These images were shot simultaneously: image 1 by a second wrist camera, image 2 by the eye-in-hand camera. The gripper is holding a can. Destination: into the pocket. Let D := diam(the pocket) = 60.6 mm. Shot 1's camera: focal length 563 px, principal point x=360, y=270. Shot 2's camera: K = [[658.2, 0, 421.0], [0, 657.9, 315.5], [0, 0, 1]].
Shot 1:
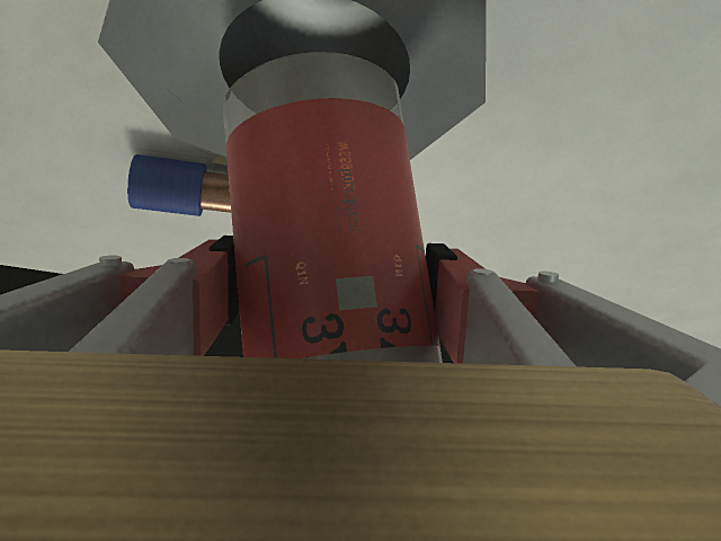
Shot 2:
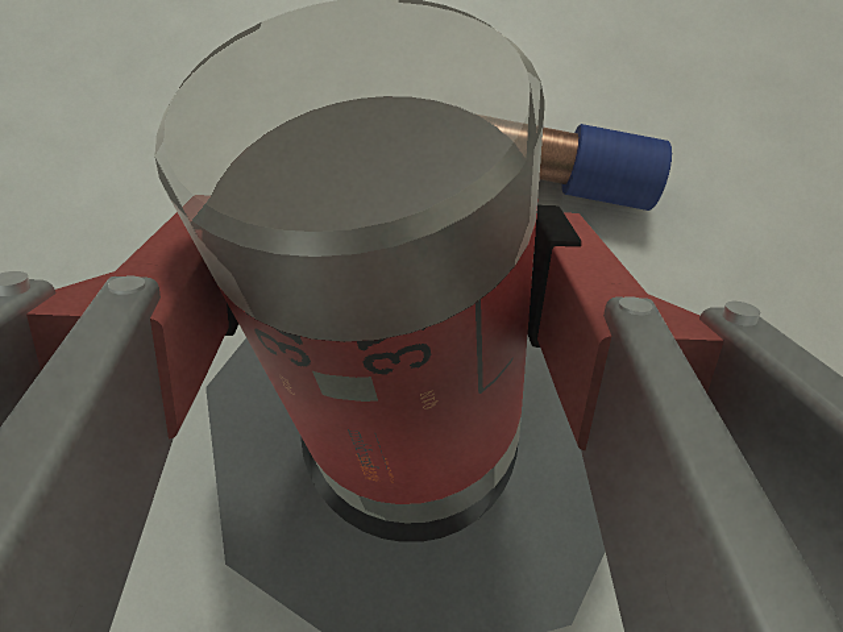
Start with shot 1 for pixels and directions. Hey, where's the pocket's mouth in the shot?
x=315, y=73

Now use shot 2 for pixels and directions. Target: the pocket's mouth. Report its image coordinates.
x=410, y=427

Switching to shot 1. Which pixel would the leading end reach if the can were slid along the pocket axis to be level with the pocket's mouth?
x=313, y=68

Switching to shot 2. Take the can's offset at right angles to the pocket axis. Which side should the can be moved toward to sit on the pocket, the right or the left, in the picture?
left

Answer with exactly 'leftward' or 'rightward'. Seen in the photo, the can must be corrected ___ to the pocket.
leftward

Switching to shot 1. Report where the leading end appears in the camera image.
x=311, y=101

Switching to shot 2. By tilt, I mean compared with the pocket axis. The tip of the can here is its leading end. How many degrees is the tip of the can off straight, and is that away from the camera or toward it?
9°, toward the camera

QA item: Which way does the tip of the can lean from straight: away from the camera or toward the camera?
The tip leans 9° toward the camera.

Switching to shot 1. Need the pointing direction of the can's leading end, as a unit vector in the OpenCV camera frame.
[-0.13, -0.97, 0.22]

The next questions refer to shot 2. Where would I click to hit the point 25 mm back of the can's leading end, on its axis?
x=405, y=373

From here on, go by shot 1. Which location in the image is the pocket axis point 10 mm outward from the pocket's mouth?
x=314, y=97

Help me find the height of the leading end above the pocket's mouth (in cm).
1.3 cm

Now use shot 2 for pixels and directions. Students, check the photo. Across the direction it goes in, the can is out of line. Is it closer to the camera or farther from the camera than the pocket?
Closer

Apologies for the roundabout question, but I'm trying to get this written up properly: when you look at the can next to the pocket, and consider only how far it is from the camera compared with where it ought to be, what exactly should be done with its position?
Move it farther from the camera

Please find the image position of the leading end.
x=415, y=422

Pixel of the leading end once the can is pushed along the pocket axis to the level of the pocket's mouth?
x=412, y=435

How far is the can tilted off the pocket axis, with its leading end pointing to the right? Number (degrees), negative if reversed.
11

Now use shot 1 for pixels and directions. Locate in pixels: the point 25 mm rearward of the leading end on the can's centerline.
x=320, y=176

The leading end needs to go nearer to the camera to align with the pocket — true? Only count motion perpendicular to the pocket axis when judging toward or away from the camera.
no

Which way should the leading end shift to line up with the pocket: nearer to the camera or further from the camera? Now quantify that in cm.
further, 0.2 cm
